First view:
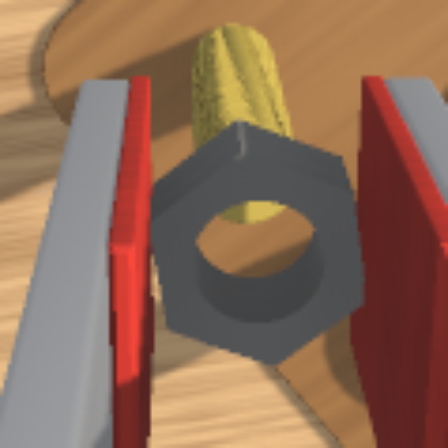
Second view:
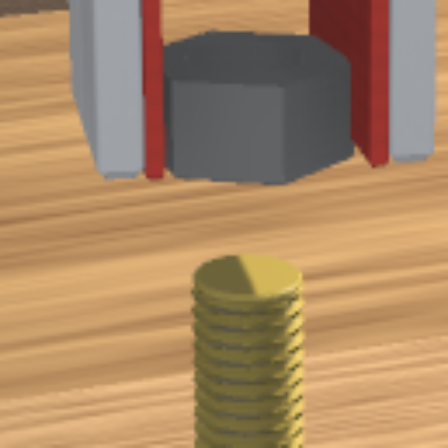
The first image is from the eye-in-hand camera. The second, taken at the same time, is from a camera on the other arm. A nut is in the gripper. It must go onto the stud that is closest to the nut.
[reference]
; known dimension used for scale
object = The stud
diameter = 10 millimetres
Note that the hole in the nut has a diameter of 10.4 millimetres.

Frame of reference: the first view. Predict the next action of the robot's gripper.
It's lined up and straight, so guide it straight on.
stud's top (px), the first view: (247, 176)
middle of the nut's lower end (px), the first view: (253, 221)
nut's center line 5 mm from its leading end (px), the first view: (256, 245)
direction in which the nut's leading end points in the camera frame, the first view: [0.01, -0.36, 0.93]
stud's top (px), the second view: (247, 273)
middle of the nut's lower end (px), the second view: (246, 152)
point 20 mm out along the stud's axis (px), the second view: (245, 52)
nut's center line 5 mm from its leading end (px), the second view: (245, 96)
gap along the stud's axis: 11.0 mm
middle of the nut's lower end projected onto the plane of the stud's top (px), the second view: (247, 273)
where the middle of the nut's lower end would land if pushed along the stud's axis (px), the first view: (247, 175)
